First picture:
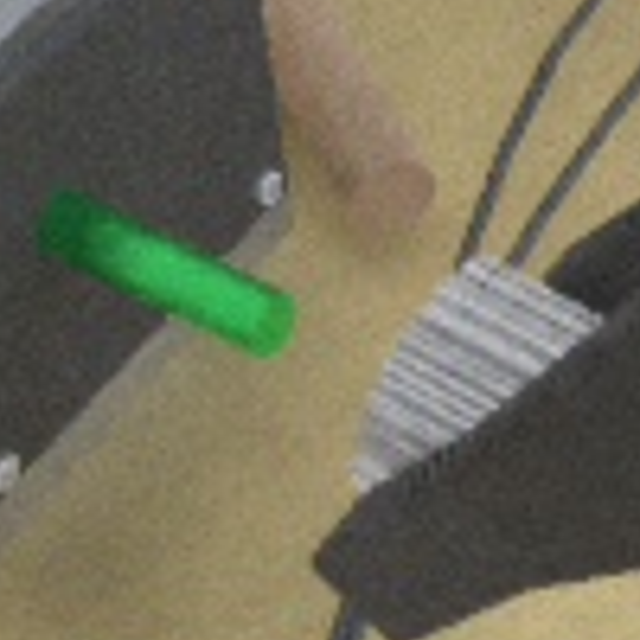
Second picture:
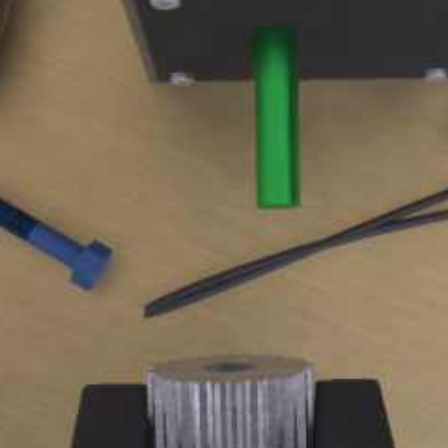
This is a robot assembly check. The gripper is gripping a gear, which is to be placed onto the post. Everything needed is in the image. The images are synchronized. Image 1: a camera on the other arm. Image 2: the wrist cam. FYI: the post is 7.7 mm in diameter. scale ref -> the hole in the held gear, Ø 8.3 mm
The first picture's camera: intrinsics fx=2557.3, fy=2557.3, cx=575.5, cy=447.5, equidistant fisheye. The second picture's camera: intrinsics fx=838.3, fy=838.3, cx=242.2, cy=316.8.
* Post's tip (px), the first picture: (274,325)
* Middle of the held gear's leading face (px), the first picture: (424,376)
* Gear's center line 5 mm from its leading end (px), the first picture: (468,400)
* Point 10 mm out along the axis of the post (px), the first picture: (350,362)
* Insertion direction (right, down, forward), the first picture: [-0.85, -0.41, 0.34]
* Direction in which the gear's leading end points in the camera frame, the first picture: [-0.85, -0.47, 0.24]
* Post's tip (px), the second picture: (278,206)
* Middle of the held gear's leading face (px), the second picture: (230,367)
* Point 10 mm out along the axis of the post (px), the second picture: (279,263)
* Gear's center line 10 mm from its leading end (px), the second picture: (232,430)
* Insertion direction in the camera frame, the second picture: [-0.02, -1.00, 0.00]
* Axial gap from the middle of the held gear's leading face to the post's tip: 27.1 mm
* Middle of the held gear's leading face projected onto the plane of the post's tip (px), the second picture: (226,192)
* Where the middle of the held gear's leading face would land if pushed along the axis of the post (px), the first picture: (202,268)

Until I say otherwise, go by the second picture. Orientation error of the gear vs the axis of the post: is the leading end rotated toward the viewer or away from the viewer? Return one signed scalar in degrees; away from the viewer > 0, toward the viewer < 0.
-6

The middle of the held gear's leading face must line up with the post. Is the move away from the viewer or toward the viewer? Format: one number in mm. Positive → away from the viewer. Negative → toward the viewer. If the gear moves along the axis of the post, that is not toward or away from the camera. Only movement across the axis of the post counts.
18.3
